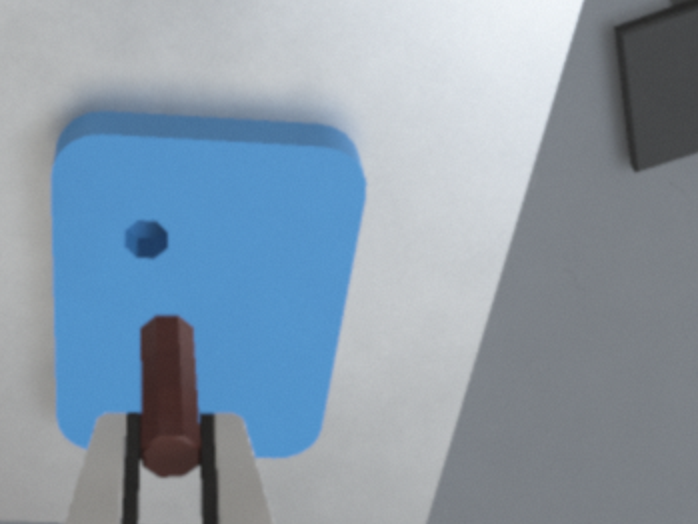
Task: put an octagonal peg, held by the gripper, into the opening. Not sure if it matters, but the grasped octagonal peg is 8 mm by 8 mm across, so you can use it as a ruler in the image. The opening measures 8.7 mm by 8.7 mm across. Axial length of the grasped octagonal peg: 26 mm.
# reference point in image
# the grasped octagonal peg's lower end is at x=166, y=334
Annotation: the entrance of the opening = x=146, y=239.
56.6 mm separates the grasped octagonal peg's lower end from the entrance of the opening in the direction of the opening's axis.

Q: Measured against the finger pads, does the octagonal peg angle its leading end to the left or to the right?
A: left
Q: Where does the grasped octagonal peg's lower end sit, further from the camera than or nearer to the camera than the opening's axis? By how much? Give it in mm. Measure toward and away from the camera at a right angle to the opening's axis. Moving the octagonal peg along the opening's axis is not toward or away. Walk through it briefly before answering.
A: Leading end at x=166, y=334, opening at x=146, y=239
Gap along the axis ≈ 56.6 mm
Pushed straight in, it lands at x=168, y=156
Its miss has a component of 83.6 px nearer to the camera
Scale that way ≈ 4.58 px/mm
Offset = 83.6 / 4.58 = 18.3 mm
Answer: 18.3 mm nearer
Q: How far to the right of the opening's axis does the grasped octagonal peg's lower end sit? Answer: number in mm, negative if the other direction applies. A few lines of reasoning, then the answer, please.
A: Leading end at x=166, y=334, opening at x=146, y=239
Gap along the axis ≈ 56.6 mm
Pushed straight in, it lands at x=168, y=156
Its miss has a component of 20.0 px to the right
Scale that way ≈ 5.13 px/mm
Offset = 20.0 / 5.13 = 3.9 mm
Answer: 3.9
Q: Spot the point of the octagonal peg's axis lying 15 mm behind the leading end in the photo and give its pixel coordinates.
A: x=169, y=401
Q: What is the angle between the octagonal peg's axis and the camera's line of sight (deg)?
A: 39
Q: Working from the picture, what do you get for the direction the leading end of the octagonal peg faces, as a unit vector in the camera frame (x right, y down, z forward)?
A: [-0.04, -0.71, 0.70]
